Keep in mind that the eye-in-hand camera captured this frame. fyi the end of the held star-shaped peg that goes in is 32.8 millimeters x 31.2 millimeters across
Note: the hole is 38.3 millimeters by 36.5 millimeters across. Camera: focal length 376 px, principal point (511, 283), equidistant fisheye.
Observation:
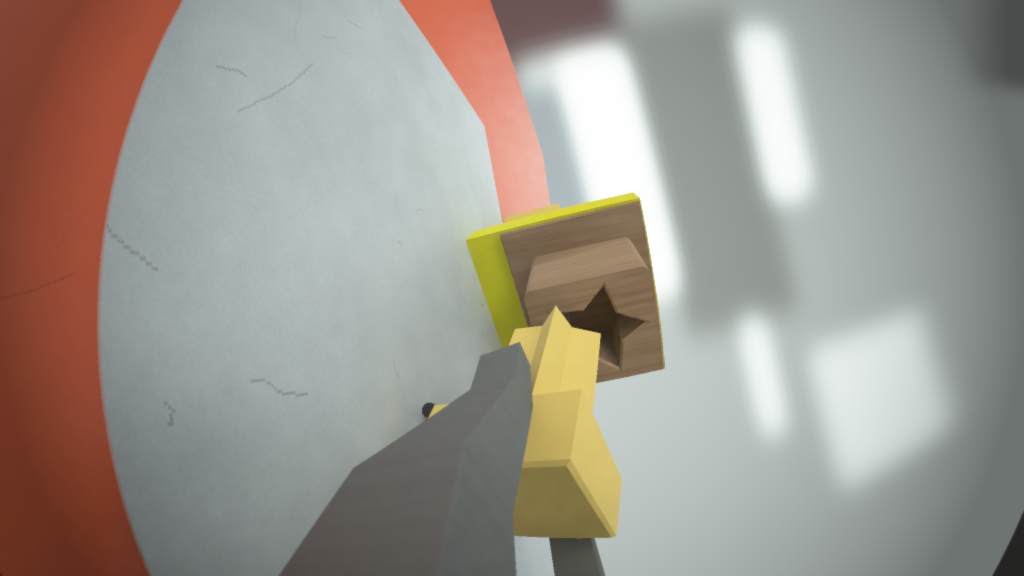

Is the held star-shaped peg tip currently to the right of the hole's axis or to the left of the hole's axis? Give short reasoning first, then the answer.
Tip at (558, 340), hole at (597, 332)
Gap along the axis ≈ 5.4 mm
Pushed straight in, it lands at (558, 333)
Its miss has a component of 38.8 px to the left
Scale that way ≈ 2.49 px/mm
Offset = 38.8 / 2.49 = 15.6 mm
Answer: left
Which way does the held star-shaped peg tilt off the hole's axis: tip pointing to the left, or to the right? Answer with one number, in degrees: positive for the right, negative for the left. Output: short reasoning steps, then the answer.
Tip at (558, 340)
50 mm back along its center line: (532, 448)
If it were straight, that would be at (553, 431)
The difference has a component of 24.2 px to the left
At about 3.5 px/mm, that's 24.2 / 3.5 = 6.9 mm
Its tail end leans asin(6.9 / 50) = 8° that way, so its tip points to the right
Answer: 8
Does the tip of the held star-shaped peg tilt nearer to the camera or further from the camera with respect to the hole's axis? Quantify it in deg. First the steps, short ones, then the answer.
If it were straight, the held star-shaped peg would be seen about 31° from end-on
It's seen about 41° from end-on
Its tail end leans 41 - 31 = 10° further from the camera, so its tip points nearer to the camera
Answer: nearer, 10°
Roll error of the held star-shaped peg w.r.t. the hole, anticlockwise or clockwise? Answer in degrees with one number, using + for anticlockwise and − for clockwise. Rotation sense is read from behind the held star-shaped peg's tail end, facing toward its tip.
6
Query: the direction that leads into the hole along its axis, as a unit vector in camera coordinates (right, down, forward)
[0.13, -0.37, 0.92]
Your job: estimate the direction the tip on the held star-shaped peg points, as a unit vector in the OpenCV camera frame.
[0.24, -0.52, 0.82]
